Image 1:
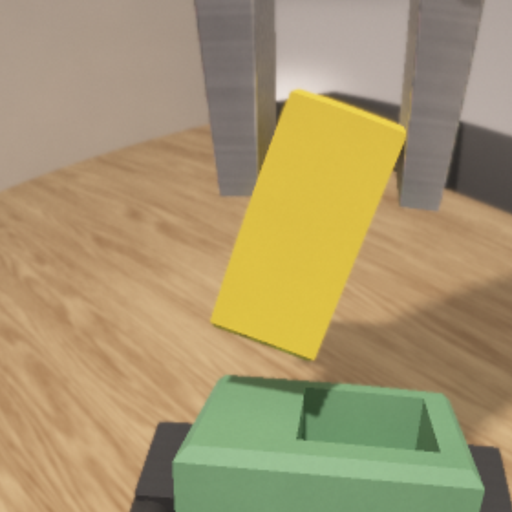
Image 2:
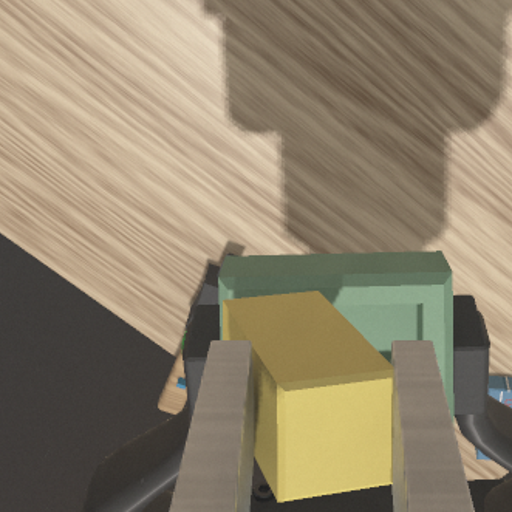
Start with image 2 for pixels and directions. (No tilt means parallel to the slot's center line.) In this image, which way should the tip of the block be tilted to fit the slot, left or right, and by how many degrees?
Right, 16.7 degrees

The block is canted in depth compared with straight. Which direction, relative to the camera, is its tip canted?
Toward the camera

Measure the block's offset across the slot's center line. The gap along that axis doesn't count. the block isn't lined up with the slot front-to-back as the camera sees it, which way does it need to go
back, away from the camera

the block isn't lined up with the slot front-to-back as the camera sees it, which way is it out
forward, toward the camera

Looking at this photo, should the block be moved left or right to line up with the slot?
It should be moved right.

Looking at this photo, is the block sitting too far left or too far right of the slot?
It's sitting too far left.

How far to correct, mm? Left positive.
-15.8 mm
